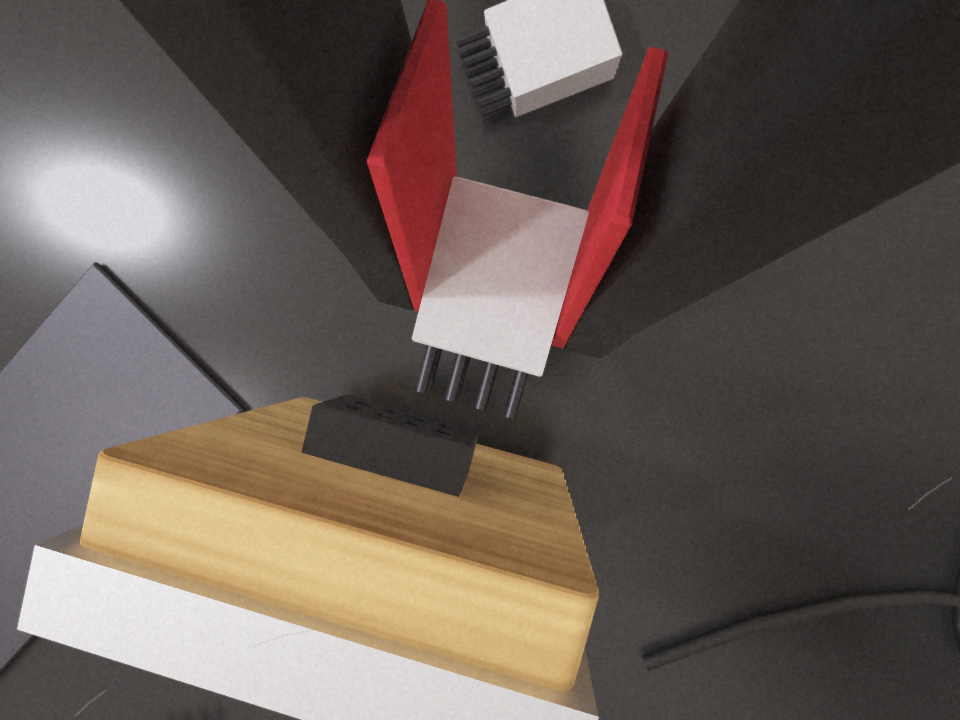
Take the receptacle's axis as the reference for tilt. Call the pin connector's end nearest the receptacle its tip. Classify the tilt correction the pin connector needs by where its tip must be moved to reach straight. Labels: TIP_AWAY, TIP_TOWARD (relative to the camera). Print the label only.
TIP_TOWARD

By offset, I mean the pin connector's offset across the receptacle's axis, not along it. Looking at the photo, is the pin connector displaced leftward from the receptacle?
No

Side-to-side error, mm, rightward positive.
9.8 mm

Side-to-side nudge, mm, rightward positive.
-9.8 mm
